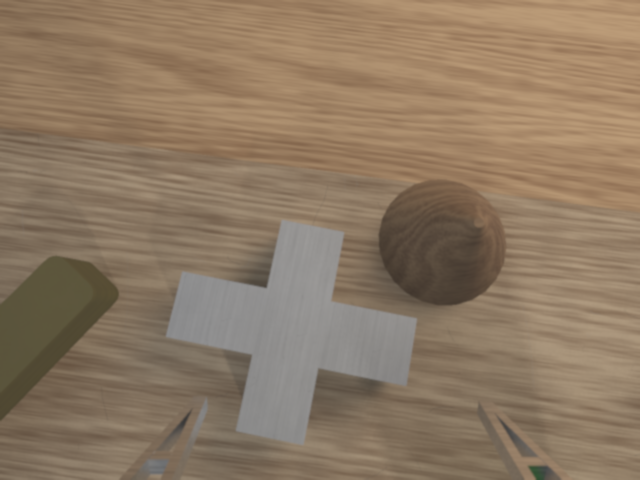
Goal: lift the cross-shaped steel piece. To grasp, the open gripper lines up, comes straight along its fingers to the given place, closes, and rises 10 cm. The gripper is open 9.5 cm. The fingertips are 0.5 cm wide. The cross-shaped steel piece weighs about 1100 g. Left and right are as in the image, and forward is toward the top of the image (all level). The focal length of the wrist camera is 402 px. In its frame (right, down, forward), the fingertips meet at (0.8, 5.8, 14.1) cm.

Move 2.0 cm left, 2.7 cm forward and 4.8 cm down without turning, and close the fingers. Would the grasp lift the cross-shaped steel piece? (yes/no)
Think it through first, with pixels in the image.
Open fingertips: (194, 318) and (392, 322)
Their height above the table: 1.0 cm
Way in: a finger hits the cross-shaped steel piece at (408, 352).
Answer: no
